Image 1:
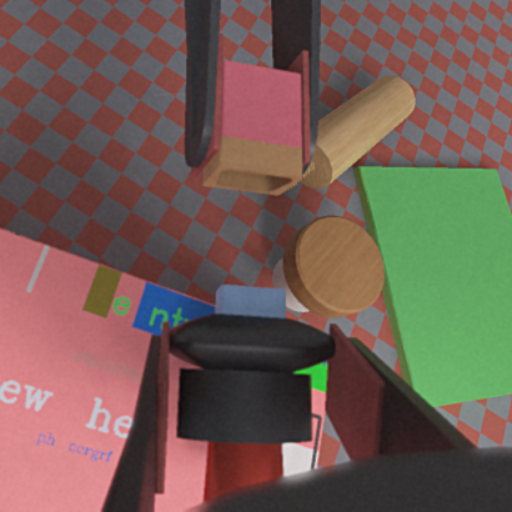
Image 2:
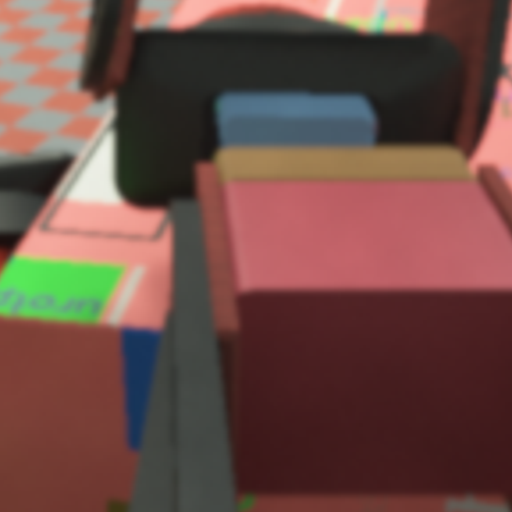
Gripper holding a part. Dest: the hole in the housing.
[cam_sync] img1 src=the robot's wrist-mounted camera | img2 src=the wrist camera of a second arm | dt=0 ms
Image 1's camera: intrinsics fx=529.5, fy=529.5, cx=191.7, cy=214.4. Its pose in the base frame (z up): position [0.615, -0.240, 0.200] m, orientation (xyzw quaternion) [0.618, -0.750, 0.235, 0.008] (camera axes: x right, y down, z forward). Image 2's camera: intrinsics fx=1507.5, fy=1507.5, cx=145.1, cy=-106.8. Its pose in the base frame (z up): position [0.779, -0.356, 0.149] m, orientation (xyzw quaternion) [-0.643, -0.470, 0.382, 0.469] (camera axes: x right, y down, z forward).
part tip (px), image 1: (248, 289)
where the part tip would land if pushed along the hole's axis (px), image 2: (327, 267)
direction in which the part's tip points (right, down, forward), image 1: [0.05, -0.96, 0.27]
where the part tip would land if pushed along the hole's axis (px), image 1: (249, 186)
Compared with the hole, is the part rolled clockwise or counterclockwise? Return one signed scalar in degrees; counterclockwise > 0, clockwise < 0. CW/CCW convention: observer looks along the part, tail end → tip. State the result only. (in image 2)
1
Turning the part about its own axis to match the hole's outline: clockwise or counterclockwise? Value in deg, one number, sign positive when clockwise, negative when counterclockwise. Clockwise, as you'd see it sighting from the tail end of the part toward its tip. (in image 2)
1
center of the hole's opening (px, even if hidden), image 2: (337, 232)
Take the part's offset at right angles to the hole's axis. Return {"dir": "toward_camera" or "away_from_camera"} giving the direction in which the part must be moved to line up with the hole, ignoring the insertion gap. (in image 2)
{"dir": "toward_camera"}
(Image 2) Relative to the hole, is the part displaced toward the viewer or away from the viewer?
Away from the viewer
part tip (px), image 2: (297, 161)
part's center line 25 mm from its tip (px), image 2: (278, 94)
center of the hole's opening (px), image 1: (251, 181)
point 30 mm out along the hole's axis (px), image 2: (304, 128)
